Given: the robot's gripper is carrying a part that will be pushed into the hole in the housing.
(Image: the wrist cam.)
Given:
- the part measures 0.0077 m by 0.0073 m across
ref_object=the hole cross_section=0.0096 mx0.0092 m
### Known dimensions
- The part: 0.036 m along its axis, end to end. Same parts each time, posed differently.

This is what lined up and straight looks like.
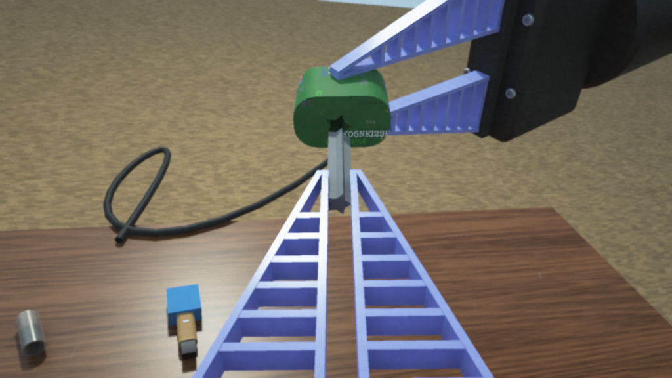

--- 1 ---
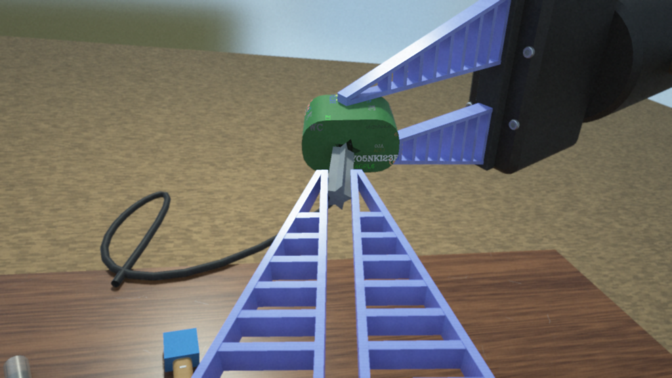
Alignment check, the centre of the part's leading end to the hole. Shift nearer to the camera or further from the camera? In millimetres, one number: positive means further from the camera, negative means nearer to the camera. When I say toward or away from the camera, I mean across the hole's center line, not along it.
1
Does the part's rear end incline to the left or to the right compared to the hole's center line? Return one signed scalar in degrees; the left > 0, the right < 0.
3
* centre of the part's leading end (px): (342,152)

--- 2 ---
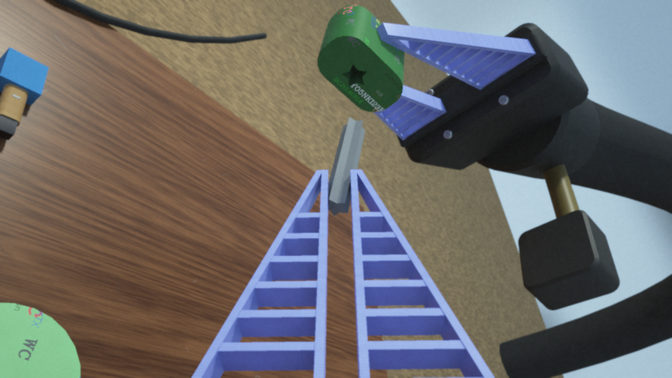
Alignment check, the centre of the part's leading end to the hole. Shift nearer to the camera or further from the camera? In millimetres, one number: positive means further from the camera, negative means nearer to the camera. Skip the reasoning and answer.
-2
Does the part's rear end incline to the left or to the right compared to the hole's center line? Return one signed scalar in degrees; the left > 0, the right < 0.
3
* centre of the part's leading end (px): (354,125)

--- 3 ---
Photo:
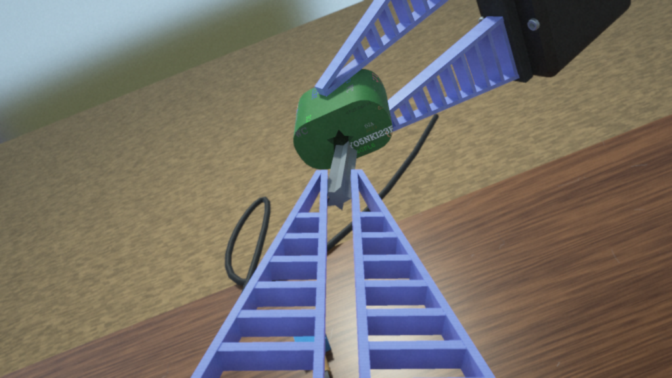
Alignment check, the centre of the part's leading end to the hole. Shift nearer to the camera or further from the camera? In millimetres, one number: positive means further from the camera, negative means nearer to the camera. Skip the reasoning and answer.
-3
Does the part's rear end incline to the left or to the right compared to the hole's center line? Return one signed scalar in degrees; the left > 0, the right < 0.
5
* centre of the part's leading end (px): (345,151)

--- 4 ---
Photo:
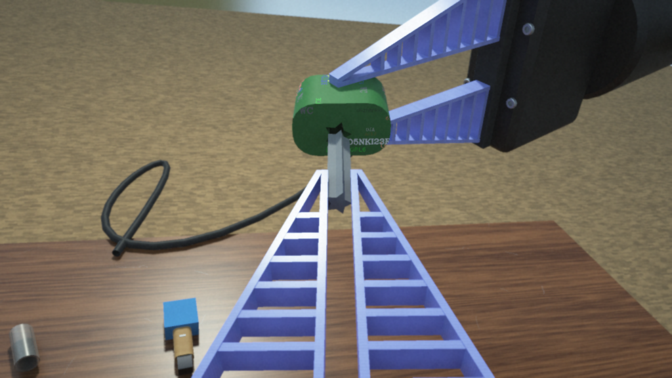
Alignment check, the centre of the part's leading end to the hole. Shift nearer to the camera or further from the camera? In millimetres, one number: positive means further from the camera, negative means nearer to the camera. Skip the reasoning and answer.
0
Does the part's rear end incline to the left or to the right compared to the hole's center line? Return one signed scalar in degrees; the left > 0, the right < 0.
0
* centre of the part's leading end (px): (337,139)

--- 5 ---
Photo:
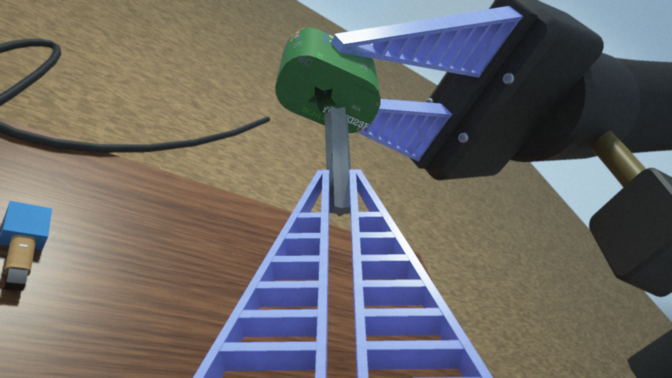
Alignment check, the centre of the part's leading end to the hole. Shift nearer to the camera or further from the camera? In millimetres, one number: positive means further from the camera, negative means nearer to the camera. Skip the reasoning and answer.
-4
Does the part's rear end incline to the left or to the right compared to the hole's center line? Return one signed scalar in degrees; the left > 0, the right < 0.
-3
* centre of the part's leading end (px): (336,112)

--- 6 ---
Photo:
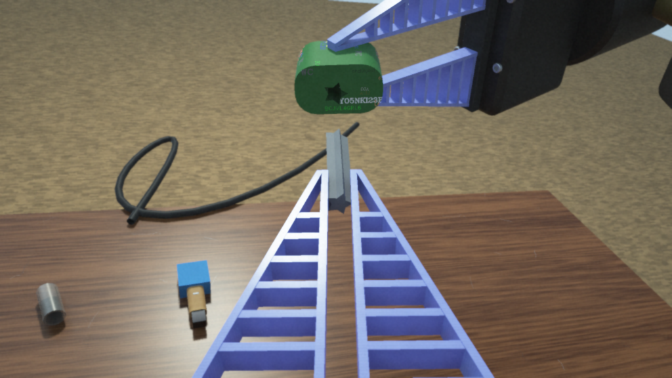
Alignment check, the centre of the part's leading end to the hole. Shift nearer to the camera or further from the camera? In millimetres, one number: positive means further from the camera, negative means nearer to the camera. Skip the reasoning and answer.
-2
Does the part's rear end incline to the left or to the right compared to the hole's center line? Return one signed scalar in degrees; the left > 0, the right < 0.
-2
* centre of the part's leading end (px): (335,138)

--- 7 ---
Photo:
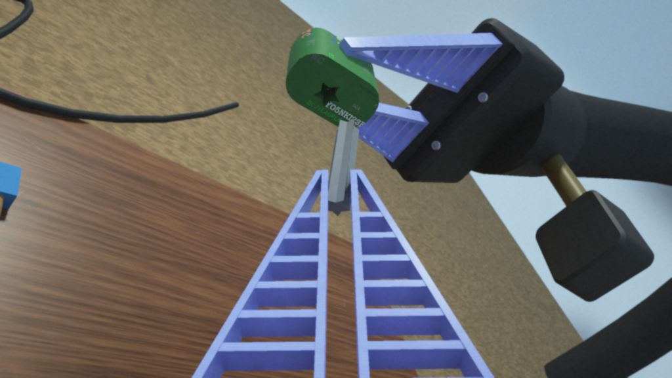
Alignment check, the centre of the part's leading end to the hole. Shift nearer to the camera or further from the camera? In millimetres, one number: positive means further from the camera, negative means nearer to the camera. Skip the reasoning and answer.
-5
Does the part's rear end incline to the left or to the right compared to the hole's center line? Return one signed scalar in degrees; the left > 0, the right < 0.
8
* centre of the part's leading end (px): (347,127)
